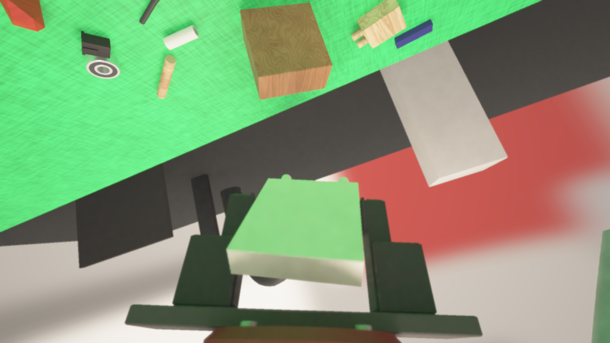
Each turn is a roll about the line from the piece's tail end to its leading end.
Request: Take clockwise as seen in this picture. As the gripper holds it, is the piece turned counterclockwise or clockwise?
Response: Counterclockwise
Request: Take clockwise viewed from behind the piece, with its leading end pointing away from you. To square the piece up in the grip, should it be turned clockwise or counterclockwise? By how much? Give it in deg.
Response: Clockwise, 3.8°
